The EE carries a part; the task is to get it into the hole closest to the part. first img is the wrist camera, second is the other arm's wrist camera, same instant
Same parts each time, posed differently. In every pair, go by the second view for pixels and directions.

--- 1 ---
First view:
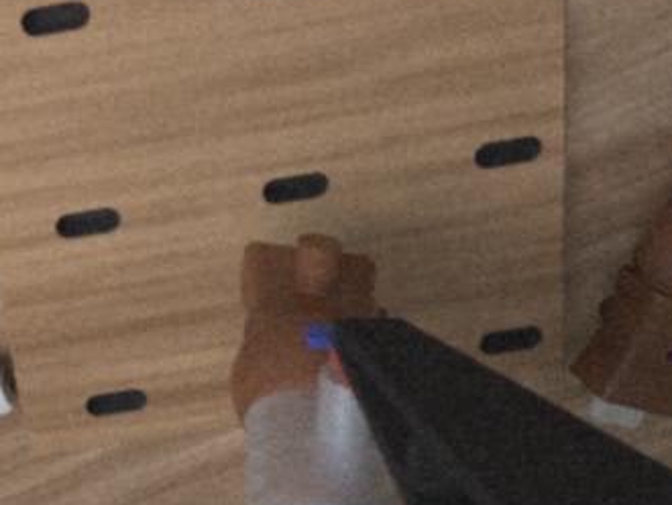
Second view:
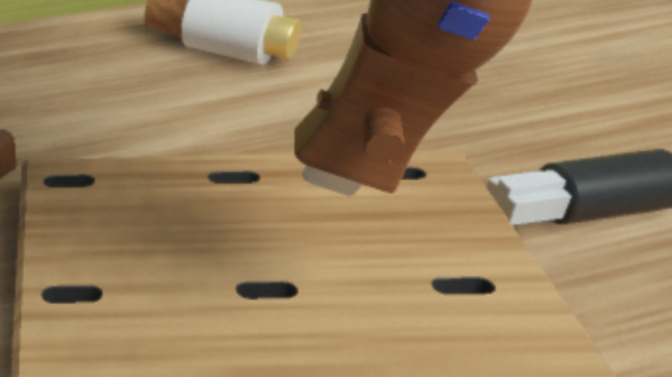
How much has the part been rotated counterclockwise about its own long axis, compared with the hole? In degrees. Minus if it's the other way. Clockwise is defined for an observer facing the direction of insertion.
-11

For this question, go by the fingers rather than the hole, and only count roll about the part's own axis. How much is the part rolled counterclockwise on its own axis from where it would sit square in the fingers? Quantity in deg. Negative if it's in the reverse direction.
1

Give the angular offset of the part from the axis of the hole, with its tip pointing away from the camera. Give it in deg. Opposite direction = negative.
4

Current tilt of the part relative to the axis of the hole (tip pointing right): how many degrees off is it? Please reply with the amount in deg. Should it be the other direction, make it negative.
-18

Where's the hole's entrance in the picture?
(266, 289)

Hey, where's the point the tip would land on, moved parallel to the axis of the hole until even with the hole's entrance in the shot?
(307, 289)

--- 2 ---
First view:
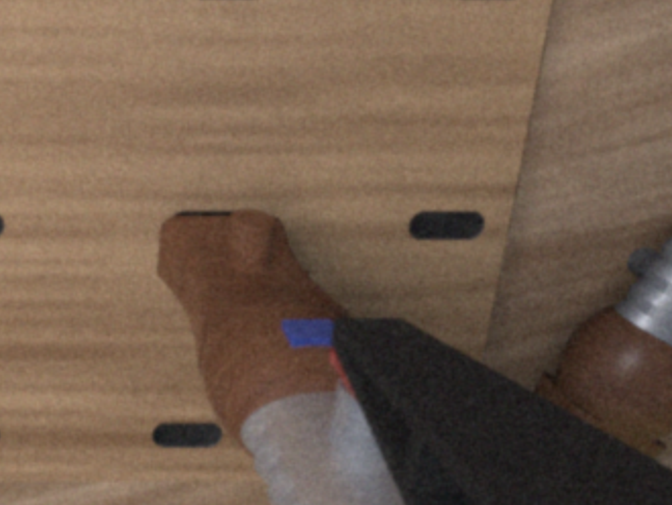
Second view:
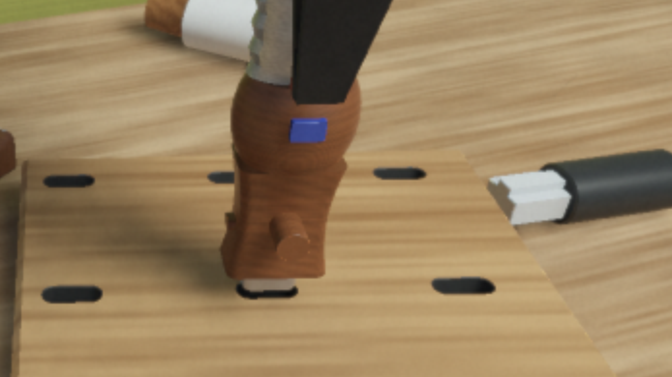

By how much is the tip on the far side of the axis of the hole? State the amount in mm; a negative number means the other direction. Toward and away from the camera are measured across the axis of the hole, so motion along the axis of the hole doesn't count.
0.0

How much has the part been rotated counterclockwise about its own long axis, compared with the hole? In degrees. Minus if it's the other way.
0

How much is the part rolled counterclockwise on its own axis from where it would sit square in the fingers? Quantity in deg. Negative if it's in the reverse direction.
0

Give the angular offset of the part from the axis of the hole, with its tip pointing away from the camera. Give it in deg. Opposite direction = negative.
0

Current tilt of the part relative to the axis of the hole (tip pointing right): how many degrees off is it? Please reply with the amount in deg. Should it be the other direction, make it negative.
0

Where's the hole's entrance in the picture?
(266, 289)

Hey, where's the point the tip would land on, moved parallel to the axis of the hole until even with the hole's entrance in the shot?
(266, 289)

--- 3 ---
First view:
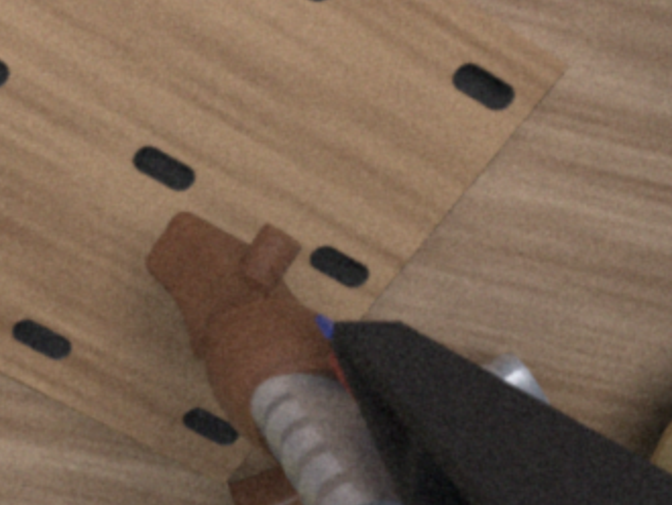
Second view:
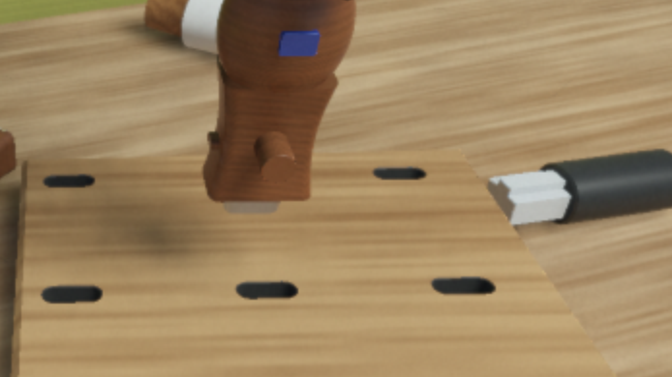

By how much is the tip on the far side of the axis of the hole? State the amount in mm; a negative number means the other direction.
2.9

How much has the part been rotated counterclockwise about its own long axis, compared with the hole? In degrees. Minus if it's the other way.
1

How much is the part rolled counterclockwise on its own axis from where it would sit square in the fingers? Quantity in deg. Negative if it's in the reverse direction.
-30

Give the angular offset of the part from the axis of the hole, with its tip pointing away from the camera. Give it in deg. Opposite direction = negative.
5

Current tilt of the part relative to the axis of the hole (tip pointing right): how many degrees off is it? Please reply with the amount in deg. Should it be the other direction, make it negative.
-2

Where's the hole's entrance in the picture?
(266, 289)

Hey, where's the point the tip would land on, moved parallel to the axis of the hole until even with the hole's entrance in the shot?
(241, 277)
